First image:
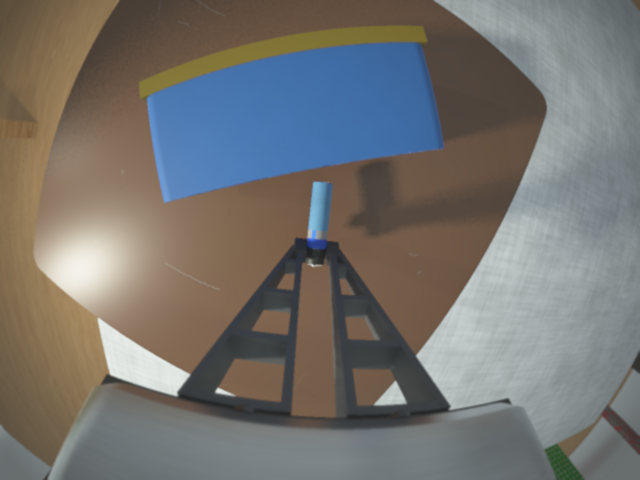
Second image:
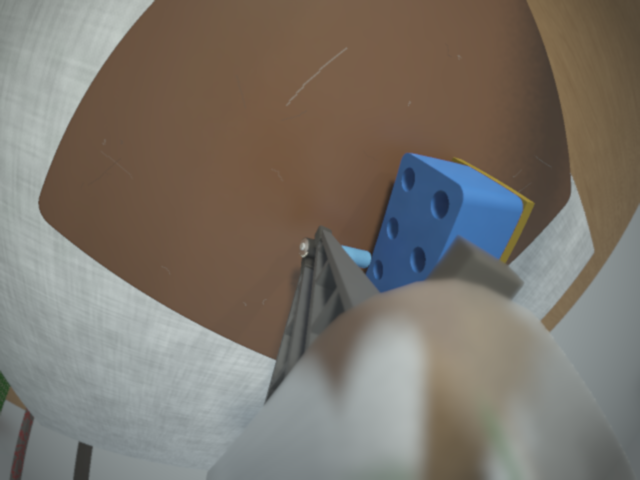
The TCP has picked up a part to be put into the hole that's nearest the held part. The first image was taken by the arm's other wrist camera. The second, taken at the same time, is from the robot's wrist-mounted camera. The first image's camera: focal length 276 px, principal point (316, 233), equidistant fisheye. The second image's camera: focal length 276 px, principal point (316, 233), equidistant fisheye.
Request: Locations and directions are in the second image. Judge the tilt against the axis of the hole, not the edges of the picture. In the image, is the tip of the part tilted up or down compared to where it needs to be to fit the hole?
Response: down
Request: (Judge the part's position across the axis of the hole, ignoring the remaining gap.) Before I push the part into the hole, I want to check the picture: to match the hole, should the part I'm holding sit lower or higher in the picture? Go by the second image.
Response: lower
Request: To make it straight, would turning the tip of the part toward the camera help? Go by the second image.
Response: Yes
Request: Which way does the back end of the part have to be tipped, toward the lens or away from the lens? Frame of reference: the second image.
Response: Away from the lens
